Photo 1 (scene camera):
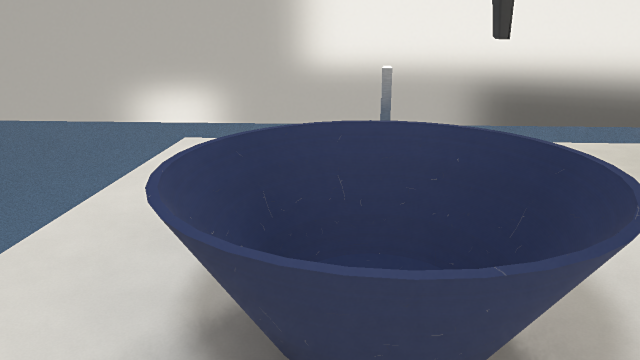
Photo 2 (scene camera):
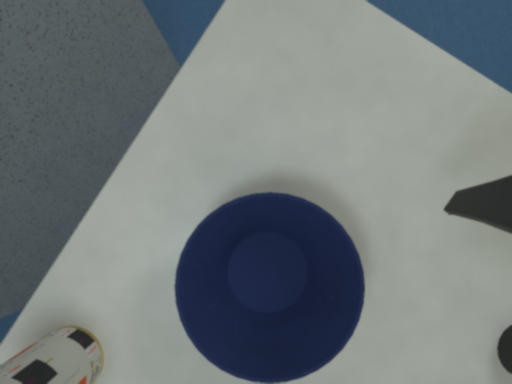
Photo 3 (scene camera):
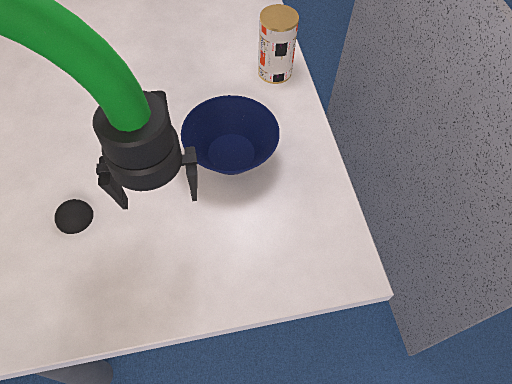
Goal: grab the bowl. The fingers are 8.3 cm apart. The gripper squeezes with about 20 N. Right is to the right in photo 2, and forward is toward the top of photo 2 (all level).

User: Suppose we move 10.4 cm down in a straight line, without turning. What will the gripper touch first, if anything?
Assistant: The table
